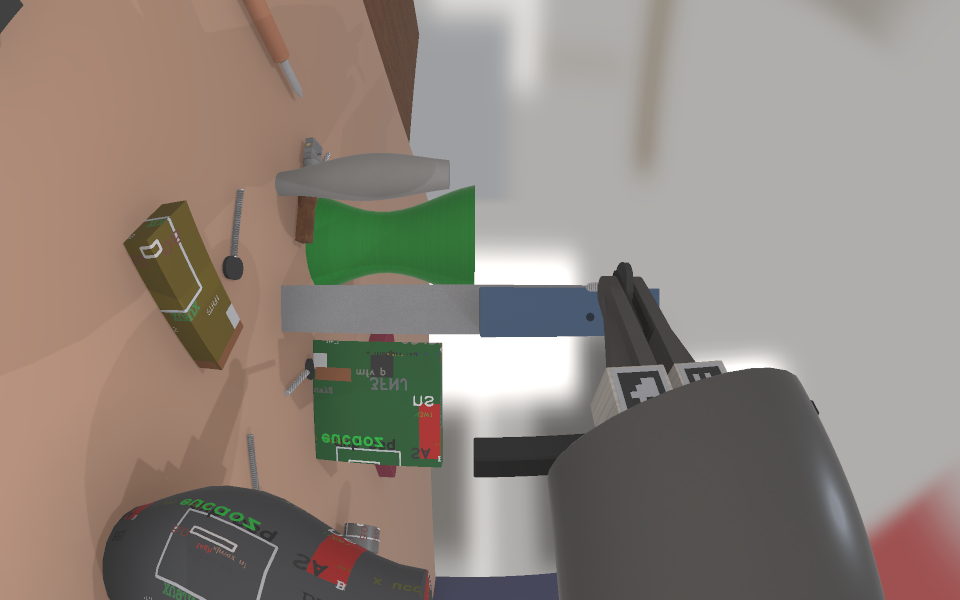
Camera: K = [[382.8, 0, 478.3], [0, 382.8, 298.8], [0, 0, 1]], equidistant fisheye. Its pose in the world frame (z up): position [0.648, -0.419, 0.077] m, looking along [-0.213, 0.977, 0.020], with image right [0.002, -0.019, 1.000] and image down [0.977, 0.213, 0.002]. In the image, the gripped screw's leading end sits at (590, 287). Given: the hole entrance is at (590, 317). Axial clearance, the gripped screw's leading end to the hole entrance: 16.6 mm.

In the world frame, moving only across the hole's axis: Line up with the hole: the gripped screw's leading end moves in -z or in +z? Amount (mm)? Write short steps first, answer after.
Move down in the image ≈ 14.0 mm, along [0.97, 0.22, -0.05]
Move away from the camera ≈ 6.3 mm, along [0.05, 0.01, 1.00]
z: 14.0 × -0.05 + 6.3 × 1.0 = 5.6 mm
So: 5.6 mm +z
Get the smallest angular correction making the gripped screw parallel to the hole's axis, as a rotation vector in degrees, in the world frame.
[0, 0, 0]
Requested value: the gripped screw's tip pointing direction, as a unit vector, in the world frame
[-0.22, 0.98, 0.00]
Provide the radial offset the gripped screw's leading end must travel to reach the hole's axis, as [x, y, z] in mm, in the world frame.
[14.0, 3.2, 5.5]
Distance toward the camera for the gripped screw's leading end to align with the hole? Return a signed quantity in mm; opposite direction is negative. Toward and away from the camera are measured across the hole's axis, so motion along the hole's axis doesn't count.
-6.3
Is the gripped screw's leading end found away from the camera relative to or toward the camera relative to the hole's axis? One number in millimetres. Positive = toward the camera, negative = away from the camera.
6.3
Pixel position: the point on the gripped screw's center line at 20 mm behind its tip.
(605, 286)
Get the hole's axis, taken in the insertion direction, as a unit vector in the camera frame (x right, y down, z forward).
[-0.02, -0.01, 1.00]
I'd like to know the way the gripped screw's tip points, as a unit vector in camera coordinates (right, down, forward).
[-0.02, -0.01, 1.00]
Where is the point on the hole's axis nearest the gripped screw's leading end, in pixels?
(601, 319)
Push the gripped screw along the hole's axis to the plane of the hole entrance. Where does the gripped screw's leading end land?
(579, 288)
